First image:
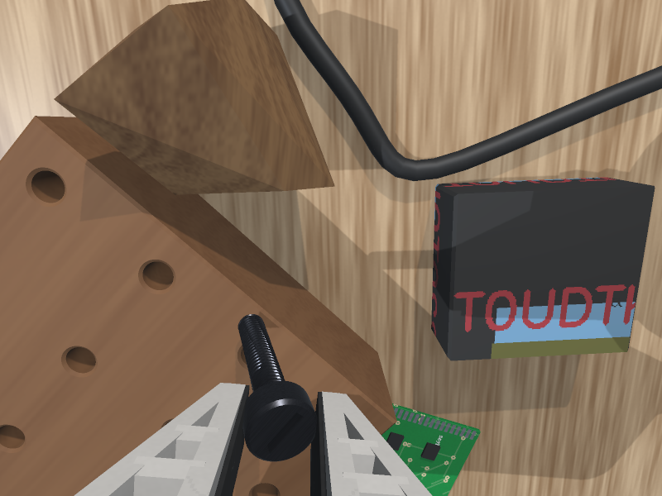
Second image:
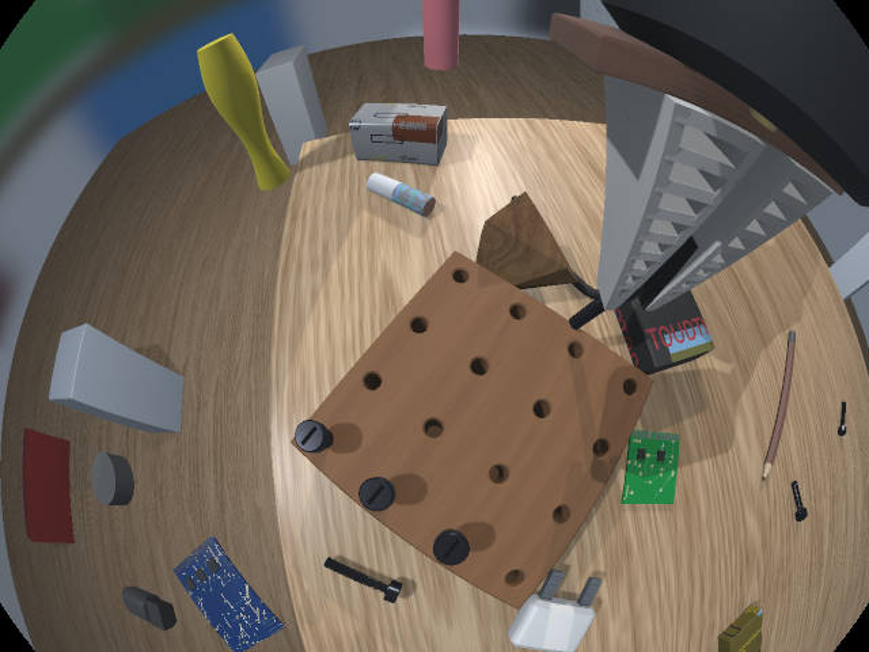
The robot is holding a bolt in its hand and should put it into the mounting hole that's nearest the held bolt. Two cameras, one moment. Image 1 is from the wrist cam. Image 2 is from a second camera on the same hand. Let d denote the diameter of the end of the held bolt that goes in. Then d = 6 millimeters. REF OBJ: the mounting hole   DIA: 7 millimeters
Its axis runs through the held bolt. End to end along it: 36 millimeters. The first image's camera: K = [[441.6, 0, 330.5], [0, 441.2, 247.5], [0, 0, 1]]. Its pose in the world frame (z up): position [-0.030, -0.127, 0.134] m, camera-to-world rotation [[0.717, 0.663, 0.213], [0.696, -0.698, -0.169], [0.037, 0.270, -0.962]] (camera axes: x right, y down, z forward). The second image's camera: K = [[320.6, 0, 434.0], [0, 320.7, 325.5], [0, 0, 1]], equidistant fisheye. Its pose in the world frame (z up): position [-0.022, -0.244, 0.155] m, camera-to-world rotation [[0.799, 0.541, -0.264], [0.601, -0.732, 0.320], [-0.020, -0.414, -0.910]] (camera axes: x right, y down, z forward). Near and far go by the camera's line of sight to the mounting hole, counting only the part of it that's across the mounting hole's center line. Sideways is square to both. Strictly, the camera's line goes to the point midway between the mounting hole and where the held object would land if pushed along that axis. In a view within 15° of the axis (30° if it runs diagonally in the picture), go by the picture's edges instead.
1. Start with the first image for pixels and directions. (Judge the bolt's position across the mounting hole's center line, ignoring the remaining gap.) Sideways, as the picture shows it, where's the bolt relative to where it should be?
Too far left

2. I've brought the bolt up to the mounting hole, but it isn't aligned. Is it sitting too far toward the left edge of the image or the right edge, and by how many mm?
The left edge, 3 mm

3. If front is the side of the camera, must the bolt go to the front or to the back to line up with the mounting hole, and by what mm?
To the back, 10 mm.

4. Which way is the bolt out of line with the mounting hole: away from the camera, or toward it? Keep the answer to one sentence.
It is out of line toward the camera.

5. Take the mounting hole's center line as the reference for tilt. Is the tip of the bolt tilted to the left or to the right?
The tip is tilted to the left.

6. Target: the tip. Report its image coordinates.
[251, 325]

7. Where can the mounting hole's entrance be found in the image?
[254, 356]

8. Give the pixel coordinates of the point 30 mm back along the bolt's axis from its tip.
[275, 407]

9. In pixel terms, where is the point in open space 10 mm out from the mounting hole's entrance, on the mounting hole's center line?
[249, 379]

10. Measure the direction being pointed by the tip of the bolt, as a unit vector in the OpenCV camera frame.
[-0.30, -0.29, 0.91]

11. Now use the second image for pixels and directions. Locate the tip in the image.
[573, 323]

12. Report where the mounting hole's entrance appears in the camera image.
[576, 349]

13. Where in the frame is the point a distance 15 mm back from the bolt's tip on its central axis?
[596, 307]

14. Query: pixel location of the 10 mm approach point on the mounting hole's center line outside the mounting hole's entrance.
[586, 340]

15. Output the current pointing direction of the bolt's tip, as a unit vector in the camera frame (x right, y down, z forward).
[-0.25, 0.40, 0.88]

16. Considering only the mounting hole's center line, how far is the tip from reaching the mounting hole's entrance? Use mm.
4 mm

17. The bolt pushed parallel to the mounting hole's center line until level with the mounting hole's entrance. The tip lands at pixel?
[570, 327]

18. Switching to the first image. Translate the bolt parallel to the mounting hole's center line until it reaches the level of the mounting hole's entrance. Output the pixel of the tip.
[253, 317]
